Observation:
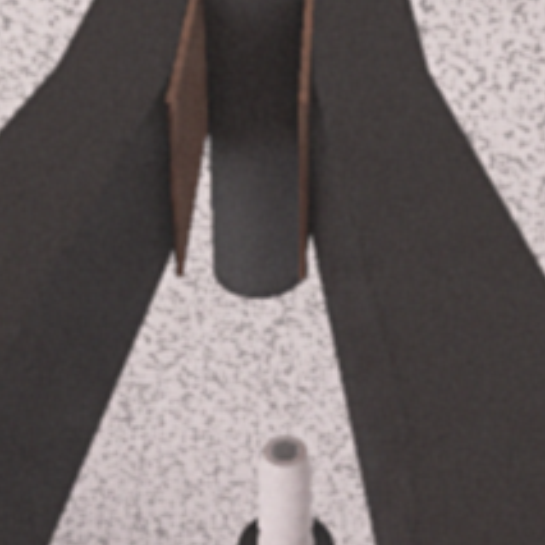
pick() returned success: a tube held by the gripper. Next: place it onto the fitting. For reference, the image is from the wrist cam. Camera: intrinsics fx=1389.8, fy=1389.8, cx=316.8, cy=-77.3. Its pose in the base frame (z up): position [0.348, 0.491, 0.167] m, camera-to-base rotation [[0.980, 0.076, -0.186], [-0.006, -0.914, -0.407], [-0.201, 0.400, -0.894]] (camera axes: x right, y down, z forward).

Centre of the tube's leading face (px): [260, 270]
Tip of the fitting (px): [284, 450]
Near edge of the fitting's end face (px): [285, 466]
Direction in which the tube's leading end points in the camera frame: [0.00, 0.91, 0.41]
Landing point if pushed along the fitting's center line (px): [261, 387]
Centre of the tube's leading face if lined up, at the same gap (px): [283, 328]
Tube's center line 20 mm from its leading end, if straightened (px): [257, 120]
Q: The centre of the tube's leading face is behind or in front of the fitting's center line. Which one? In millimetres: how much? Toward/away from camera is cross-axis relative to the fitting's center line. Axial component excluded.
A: 10.7 mm behind
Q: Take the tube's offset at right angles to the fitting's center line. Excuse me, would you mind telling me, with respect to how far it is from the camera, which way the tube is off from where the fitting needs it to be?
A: Too far from the camera
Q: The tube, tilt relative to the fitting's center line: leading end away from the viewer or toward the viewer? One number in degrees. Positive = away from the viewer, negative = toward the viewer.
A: 2.6
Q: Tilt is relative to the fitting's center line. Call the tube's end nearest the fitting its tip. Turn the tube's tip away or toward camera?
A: toward
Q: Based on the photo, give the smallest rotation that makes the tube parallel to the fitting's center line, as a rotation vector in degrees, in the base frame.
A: [-3, 0, 1]
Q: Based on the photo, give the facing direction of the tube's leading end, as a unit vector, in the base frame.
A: [-0.01, -1.00, 0.00]
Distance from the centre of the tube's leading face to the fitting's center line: 11.0 mm
